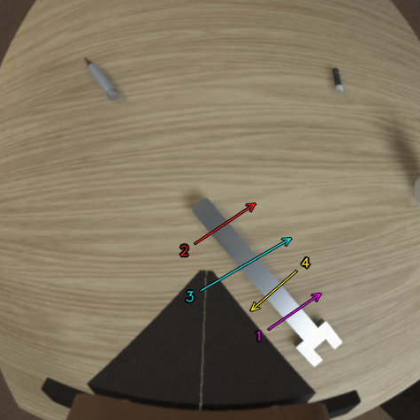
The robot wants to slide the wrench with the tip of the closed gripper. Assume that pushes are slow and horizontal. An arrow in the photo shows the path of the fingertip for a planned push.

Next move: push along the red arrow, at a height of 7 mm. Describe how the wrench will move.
It slides, and turns clockwise by about 20° (seen from above).
